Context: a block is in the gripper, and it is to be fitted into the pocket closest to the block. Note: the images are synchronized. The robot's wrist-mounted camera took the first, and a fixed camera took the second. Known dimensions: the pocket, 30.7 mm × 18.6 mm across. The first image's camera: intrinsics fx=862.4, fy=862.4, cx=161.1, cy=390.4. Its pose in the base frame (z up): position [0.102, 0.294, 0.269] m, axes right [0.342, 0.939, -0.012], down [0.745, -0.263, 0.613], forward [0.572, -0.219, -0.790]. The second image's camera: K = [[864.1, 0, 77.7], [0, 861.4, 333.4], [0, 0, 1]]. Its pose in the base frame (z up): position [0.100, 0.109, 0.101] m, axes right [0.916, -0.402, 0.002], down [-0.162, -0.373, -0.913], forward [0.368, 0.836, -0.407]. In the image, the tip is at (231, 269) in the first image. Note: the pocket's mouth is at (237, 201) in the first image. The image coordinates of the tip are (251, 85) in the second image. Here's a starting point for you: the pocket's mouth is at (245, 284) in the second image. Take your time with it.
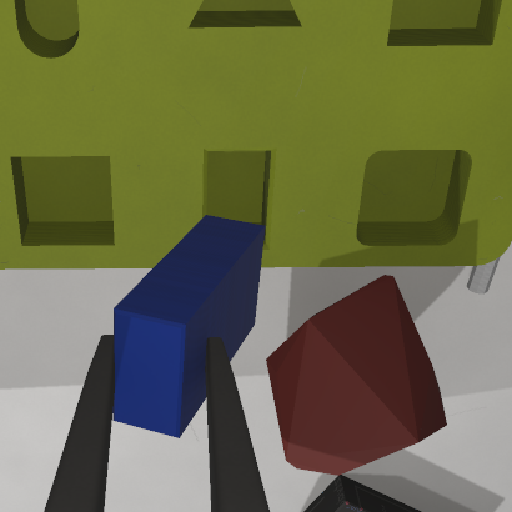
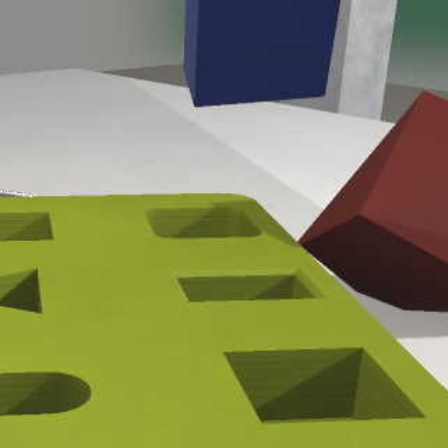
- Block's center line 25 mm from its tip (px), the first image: (198, 311)
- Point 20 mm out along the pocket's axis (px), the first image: (241, 231)
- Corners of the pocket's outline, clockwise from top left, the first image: (207, 152), (271, 152), (265, 246), (206, 246)
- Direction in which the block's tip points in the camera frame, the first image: [0.38, -0.50, 0.78]
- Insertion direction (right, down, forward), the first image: [0.01, -0.61, 0.79]
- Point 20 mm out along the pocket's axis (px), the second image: (252, 204)
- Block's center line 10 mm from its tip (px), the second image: (256, 42)
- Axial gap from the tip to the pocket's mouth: 48 mm
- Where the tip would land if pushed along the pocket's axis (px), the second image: (235, 290)
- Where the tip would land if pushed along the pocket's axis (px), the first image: (223, 189)
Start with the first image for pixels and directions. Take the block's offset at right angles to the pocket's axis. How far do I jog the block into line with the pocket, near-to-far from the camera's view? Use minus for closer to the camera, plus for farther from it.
+4 mm
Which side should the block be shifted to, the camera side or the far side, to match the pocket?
The far side, 4 mm.
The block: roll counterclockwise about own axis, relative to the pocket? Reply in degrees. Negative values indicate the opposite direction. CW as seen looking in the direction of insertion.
-2
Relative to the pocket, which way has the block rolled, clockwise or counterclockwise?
Clockwise
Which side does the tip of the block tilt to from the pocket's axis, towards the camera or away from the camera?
Away
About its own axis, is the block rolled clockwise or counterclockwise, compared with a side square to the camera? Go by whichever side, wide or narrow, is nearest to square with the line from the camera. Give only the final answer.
Counterclockwise
